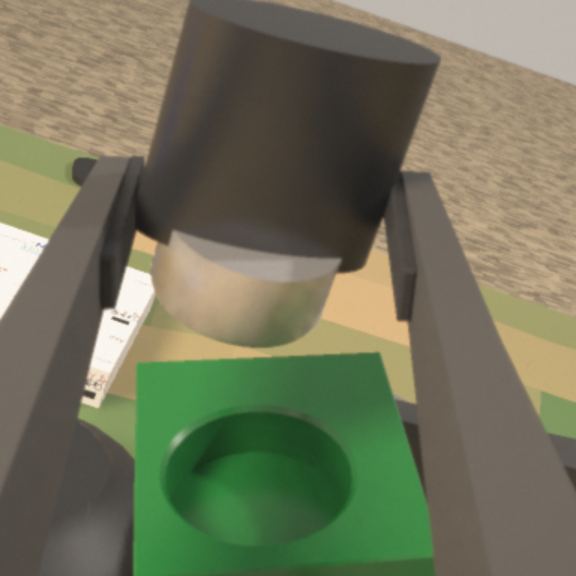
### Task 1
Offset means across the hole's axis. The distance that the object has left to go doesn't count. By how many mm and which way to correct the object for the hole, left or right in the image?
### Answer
5.3 mm right
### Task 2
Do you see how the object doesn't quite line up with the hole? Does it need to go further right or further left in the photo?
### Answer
It needs to go further right.
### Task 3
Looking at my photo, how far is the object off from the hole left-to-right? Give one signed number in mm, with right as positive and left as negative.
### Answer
-5.3 mm
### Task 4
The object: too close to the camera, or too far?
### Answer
Too far
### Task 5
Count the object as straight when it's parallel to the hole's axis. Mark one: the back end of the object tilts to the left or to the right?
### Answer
right
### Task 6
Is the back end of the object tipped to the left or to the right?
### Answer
right
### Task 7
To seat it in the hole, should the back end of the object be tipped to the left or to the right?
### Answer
left
